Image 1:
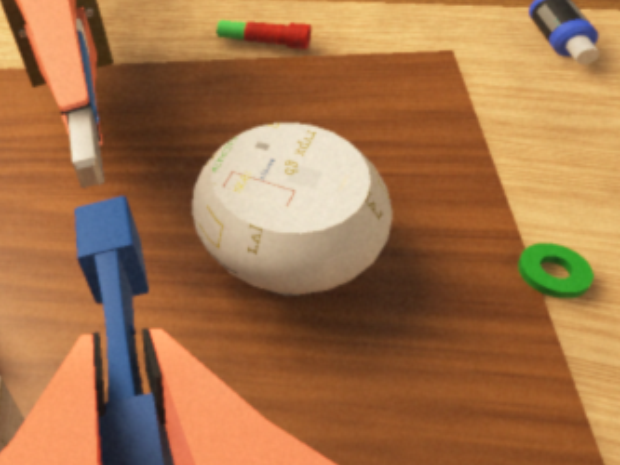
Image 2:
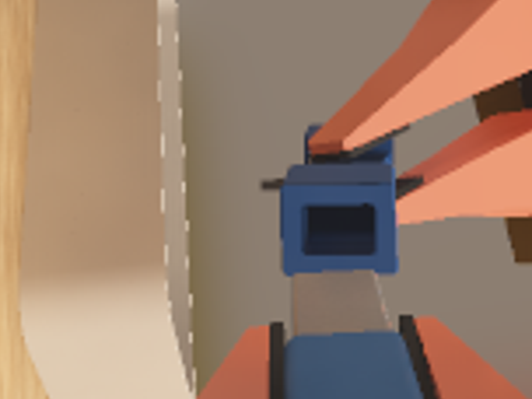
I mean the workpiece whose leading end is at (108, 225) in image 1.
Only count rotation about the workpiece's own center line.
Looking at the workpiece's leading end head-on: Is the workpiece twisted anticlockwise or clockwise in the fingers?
Clockwise

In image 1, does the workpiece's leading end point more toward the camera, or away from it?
Away

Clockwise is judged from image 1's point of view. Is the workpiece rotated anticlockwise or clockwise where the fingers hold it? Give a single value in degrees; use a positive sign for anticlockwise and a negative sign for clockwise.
12
